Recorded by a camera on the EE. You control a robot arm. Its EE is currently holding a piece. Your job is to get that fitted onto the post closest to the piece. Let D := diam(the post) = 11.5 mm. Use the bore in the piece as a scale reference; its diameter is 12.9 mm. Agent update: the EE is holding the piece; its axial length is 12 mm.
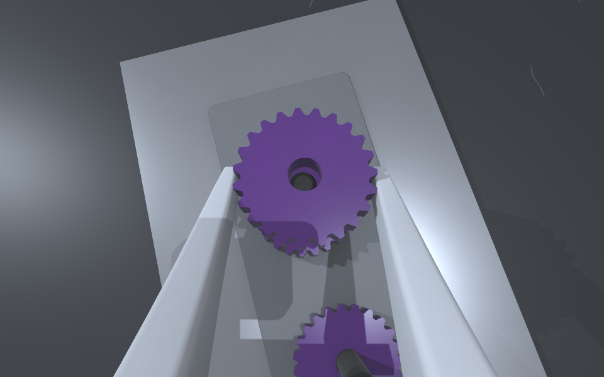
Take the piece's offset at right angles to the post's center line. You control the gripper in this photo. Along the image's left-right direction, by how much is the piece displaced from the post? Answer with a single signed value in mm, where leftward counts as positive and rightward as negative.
-1 mm
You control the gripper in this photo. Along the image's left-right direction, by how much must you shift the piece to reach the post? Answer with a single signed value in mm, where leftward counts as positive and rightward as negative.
+1 mm
